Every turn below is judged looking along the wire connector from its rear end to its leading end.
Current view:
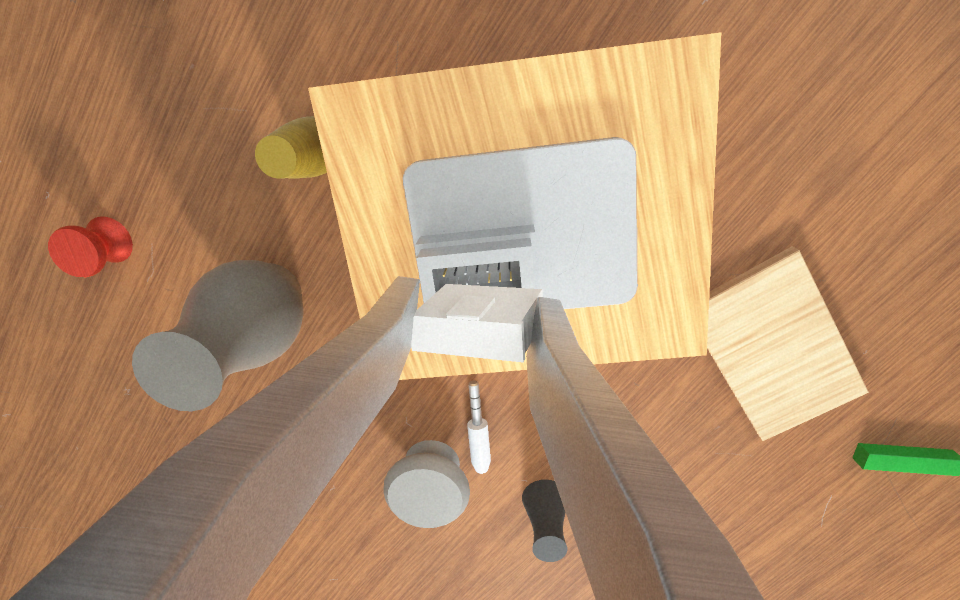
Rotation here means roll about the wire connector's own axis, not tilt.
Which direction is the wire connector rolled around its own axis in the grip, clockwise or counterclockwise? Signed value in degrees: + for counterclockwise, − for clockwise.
12.8
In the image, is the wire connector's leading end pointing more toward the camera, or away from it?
Away
